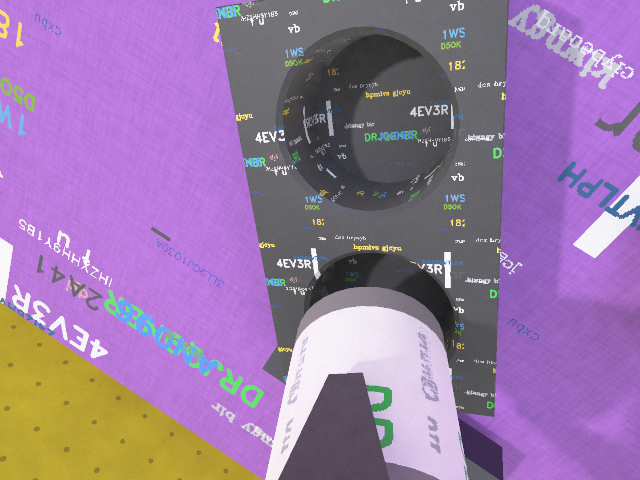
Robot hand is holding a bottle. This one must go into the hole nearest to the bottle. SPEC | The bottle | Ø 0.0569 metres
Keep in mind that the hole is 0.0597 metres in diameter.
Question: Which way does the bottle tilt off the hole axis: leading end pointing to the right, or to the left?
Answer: left

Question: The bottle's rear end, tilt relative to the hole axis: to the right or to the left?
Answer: right

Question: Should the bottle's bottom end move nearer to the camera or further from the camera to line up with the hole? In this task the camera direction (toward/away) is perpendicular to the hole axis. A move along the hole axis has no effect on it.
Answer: nearer

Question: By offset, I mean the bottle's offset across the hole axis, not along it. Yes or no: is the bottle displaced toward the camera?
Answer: No

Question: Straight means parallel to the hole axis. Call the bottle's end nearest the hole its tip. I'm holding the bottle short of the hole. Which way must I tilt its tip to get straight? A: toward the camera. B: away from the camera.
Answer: B

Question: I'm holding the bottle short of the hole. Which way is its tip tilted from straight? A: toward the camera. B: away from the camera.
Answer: A

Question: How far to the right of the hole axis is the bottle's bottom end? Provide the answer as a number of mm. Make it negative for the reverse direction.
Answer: -1
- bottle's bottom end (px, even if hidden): [369, 341]
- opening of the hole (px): [378, 322]
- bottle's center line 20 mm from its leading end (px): [368, 381]
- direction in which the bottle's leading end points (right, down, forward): [0.09, -0.52, 0.85]
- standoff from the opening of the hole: 8 mm
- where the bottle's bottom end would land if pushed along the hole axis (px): [373, 330]
